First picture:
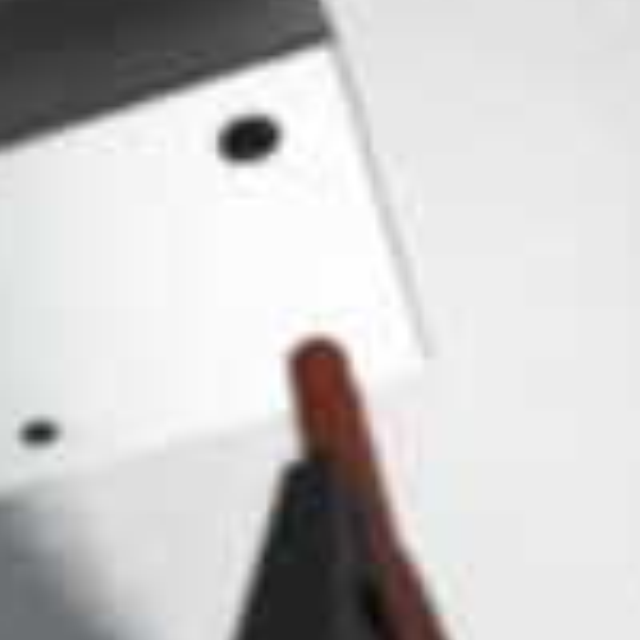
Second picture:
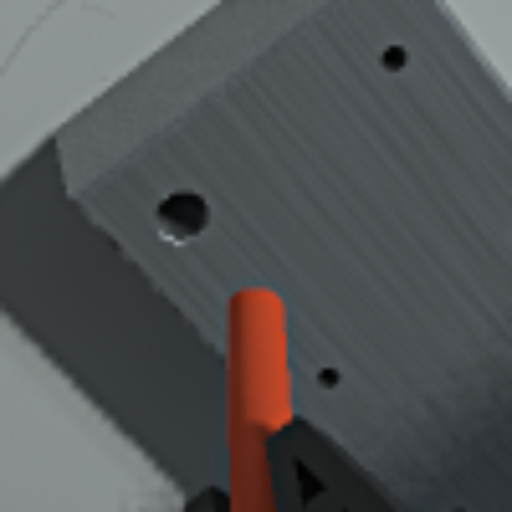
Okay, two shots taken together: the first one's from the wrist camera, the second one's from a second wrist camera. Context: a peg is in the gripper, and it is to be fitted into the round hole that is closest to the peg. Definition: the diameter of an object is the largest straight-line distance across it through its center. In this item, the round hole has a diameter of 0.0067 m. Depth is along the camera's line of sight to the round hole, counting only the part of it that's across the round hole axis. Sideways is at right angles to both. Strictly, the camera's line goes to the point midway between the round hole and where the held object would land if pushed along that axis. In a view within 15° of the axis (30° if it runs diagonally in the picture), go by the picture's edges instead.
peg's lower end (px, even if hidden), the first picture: x=316, y=358
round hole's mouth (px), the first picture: x=249, y=139
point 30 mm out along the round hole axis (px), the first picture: x=321, y=373
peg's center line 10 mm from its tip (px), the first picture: x=332, y=427
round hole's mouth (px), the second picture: x=182, y=217
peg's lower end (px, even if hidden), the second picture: x=254, y=304
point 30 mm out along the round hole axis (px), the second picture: x=234, y=352
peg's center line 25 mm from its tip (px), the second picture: x=262, y=489
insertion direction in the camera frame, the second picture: [-0.07, -0.37, 0.93]
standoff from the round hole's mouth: 24.8 mm
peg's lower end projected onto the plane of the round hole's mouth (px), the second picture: x=209, y=198
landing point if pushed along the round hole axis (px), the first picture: x=258, y=169
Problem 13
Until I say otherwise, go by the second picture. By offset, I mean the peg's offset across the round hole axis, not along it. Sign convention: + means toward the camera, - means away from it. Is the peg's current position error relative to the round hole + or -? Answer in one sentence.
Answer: The error is +.
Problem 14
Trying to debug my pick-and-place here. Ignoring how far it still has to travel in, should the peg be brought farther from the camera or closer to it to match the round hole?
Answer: Farther
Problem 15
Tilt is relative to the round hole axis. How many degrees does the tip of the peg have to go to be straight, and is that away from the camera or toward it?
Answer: 7°, away from the camera
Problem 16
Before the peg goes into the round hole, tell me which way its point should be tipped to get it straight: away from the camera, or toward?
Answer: Away
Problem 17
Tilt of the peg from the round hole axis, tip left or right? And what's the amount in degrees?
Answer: right, 14°
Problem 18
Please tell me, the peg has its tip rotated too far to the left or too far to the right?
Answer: Too far to the right.
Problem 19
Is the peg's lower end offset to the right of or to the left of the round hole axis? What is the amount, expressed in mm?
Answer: right, 4.0 mm
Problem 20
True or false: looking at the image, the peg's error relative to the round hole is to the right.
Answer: True
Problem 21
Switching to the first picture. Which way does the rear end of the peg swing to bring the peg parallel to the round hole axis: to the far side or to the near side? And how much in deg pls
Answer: far side, 15°
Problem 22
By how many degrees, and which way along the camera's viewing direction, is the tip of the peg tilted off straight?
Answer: 15° away from the camera
